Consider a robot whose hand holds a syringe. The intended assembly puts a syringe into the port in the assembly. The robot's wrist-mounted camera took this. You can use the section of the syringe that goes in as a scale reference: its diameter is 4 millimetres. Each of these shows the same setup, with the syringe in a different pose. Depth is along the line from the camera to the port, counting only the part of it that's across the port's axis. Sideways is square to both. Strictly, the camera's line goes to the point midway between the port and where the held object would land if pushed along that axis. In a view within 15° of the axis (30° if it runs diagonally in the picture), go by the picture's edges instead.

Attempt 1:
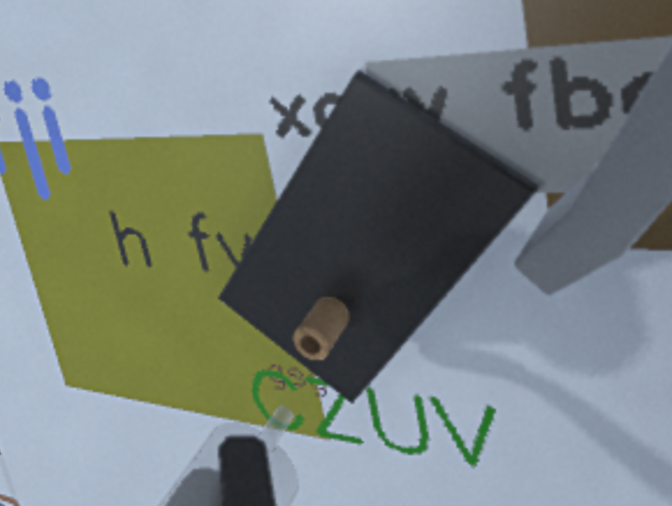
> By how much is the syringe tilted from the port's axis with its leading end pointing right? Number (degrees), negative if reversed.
0

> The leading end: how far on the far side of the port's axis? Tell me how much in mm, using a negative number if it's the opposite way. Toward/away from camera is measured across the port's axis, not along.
0.9
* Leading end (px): [285, 412]
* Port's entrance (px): [310, 345]
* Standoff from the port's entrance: 18.6 mm

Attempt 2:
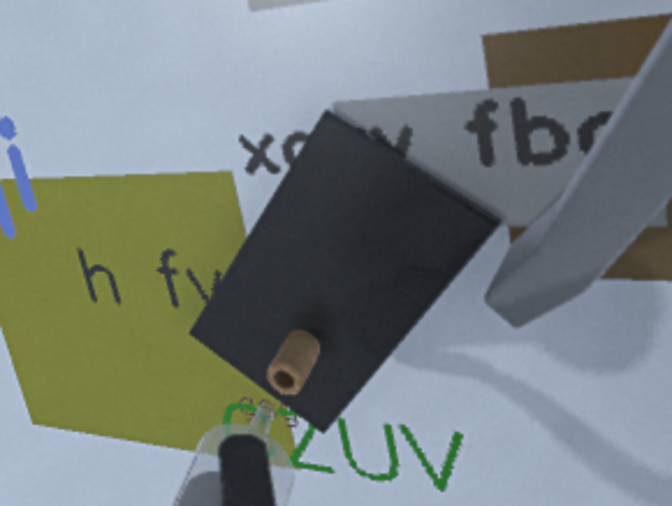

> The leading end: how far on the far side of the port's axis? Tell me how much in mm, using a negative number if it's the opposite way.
-4.9
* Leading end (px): [265, 411]
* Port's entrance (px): [284, 380]
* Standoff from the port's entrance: 15.5 mm

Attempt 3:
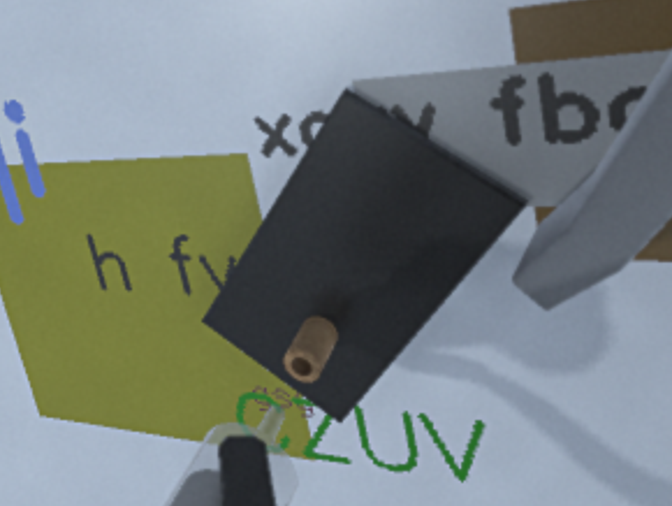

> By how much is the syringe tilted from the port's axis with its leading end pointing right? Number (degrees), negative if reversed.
0

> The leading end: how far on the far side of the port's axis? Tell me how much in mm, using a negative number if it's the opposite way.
0.0
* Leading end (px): [277, 411]
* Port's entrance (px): [301, 367]
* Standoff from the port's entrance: 14.5 mm

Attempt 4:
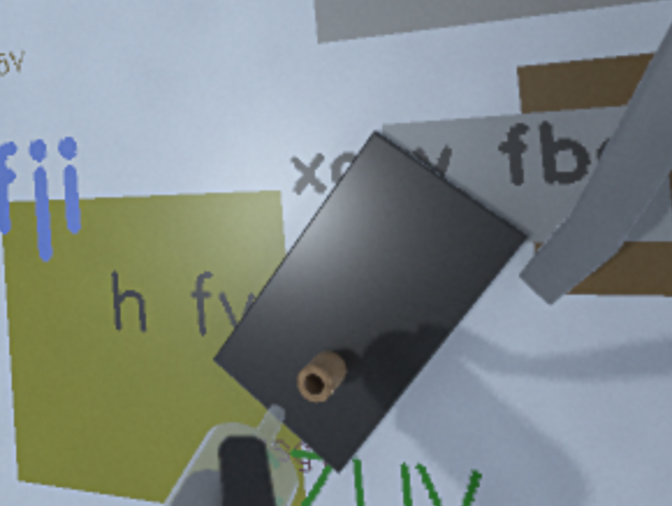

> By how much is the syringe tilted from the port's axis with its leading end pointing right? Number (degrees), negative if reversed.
3

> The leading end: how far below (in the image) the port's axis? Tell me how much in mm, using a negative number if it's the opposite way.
-2.1
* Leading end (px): [277, 411]
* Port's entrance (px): [314, 384]
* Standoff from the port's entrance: 24.8 mm

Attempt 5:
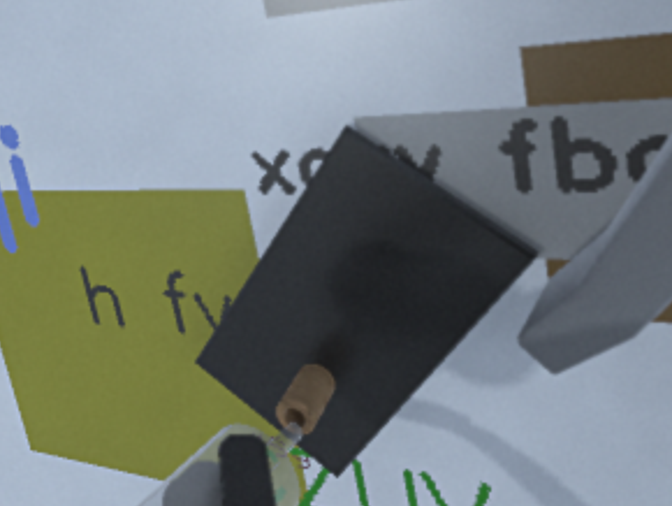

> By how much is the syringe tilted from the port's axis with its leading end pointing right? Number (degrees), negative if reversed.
9

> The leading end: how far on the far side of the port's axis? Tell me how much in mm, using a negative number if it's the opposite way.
-0.9
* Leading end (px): [295, 430]
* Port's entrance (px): [294, 418]
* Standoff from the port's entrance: 3.4 mm

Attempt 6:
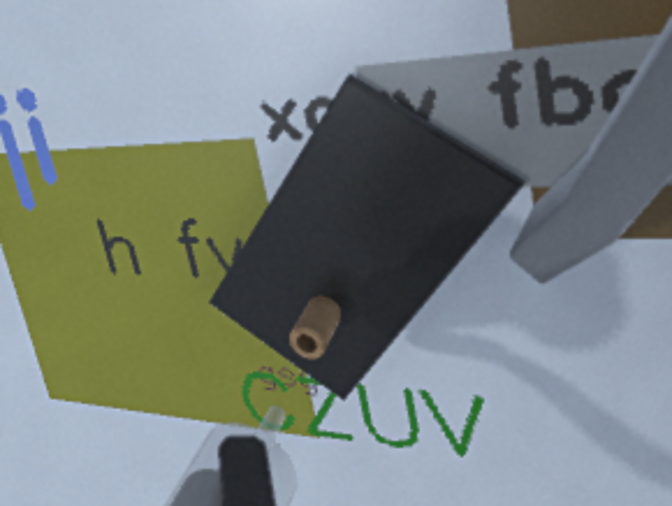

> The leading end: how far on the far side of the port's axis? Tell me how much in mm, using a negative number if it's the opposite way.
0.3
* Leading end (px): [277, 412]
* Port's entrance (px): [306, 343]
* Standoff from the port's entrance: 21.5 mm
